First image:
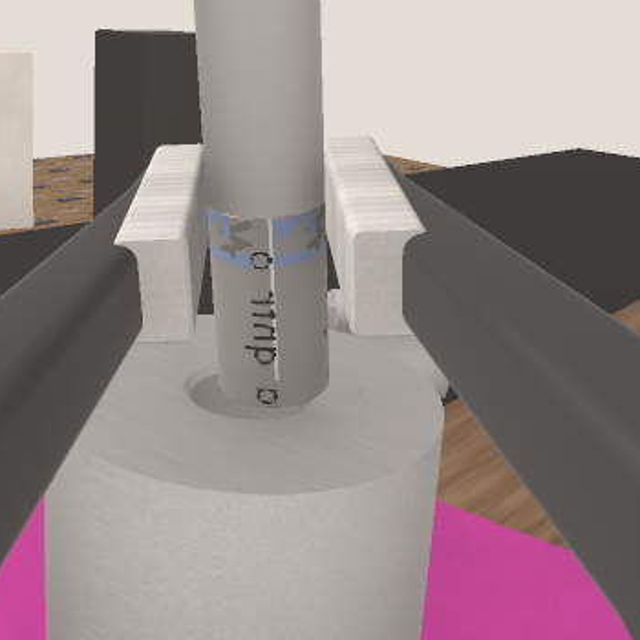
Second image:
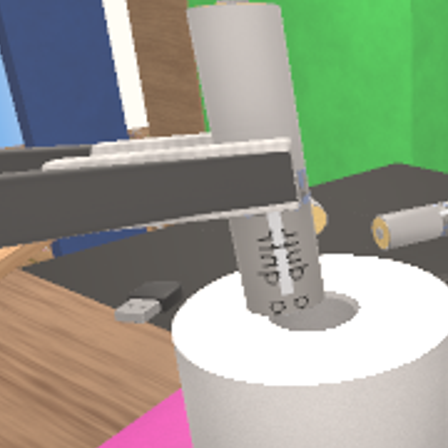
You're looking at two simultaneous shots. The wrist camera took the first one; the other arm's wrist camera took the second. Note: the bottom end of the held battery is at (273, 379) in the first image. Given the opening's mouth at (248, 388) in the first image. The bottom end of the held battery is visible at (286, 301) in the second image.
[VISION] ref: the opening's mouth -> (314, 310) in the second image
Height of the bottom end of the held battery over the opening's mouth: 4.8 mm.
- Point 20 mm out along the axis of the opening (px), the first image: (254, 279)
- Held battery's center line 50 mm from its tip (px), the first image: (260, 80)
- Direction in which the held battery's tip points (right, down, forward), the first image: [0.07, 0.96, 0.28]
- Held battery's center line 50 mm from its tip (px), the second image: (247, 83)
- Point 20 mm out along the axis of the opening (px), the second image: (308, 234)
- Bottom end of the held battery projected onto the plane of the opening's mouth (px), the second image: (288, 319)
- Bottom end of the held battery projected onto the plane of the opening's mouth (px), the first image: (272, 406)

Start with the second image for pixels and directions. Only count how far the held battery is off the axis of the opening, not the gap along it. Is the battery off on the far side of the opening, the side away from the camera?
No

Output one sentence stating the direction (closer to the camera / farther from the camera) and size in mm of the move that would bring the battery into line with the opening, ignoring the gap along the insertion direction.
Move it 4 mm farther from the camera.

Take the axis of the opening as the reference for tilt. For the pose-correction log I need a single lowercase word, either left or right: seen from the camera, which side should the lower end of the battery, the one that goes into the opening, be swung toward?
left

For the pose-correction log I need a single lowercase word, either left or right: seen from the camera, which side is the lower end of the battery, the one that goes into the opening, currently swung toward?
right

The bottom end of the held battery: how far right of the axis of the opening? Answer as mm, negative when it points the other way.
-6

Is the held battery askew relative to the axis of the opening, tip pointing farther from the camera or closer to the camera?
Closer

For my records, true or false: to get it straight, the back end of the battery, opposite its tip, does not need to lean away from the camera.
True

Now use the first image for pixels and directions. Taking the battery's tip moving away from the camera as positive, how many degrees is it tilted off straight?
4.7°

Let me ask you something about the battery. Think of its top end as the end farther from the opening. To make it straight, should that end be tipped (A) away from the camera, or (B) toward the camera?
A
